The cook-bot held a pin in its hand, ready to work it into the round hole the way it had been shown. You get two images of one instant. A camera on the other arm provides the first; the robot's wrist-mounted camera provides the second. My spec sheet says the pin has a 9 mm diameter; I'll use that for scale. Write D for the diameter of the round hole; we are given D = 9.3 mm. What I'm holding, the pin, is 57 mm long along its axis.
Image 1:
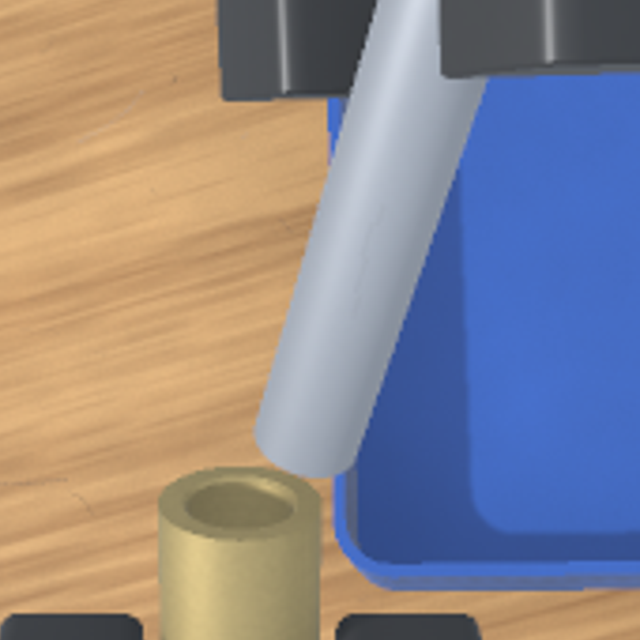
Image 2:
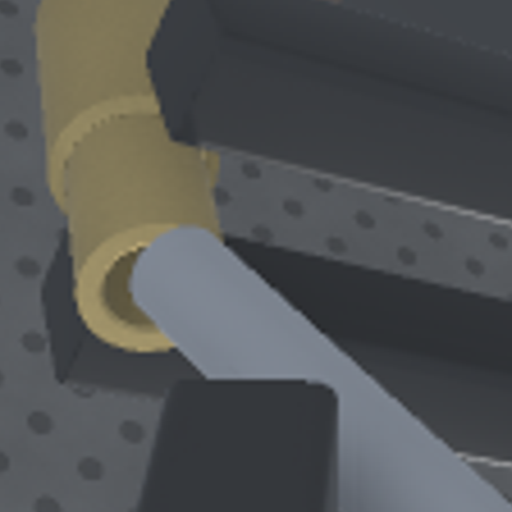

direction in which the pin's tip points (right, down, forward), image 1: [-0.20, 0.77, 0.60]
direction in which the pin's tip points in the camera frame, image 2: [-0.58, -0.35, 0.74]
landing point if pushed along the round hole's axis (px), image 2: x=170, y=238
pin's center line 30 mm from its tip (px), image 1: x=399, y=146
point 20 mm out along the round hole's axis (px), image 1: x=240, y=280

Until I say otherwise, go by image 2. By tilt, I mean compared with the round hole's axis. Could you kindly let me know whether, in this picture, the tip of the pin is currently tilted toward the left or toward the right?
The tip is tilted toward the left.

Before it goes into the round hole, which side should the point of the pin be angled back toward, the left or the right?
It should be angled back toward the right.
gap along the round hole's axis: 5.5 mm
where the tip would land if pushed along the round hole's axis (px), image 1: x=304, y=498
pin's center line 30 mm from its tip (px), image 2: x=357, y=445
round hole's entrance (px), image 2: x=154, y=288
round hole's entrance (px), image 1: x=240, y=501
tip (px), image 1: x=305, y=440
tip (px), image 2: x=177, y=272
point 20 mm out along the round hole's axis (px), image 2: x=177, y=426

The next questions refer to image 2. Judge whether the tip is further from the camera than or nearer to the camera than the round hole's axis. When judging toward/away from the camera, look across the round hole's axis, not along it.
nearer

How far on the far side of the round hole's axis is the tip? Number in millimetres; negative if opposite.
-5.1

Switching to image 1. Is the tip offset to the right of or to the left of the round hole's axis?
right

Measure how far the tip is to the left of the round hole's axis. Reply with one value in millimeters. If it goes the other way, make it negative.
-5.5

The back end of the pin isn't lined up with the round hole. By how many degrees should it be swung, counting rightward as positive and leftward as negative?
-12°

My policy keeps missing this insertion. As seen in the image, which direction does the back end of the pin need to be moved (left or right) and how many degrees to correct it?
Left, 12 degrees
